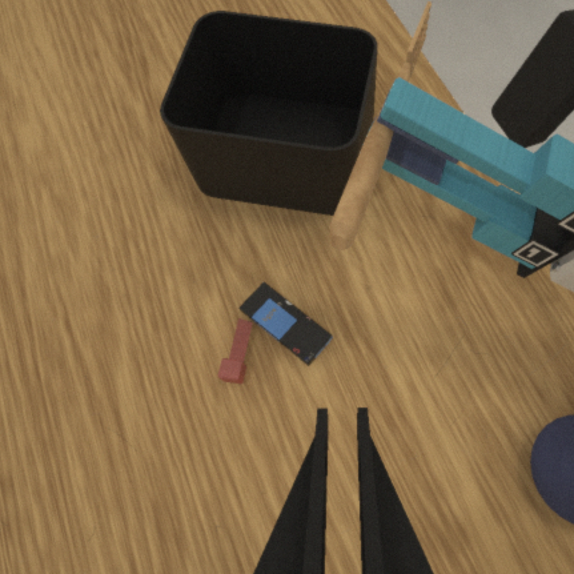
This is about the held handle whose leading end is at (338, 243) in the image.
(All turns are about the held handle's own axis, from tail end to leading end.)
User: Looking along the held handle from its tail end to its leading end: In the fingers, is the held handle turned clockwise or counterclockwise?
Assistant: clockwise
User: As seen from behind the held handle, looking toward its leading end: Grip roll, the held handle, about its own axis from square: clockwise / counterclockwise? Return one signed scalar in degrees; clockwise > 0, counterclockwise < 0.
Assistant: 18
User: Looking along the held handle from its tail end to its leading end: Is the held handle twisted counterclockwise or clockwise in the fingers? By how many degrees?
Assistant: 18 degrees clockwise
